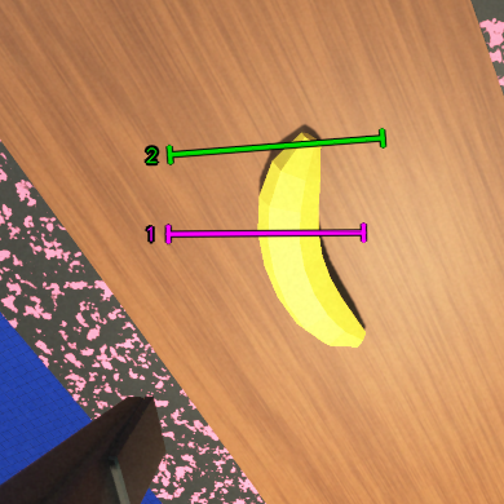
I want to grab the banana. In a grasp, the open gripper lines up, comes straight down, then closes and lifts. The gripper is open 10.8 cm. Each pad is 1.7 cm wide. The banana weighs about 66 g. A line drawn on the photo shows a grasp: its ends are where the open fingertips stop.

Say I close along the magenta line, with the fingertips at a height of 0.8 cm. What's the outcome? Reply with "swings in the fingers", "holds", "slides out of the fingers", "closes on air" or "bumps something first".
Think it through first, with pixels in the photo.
Open fingertips: (168, 234) and (363, 232)
Way in: clear.
The fingers overlap it by 2.0 cm from their tips.
Width at the pads: 3.3 cm
Once gripped, the pads press on it about 5° from head-on.
Weight: about 66 g
Center of mass: (303, 258), 1.6 cm horizontally from the middle of where it's gripped
The pads can hold that.
Answer: holds
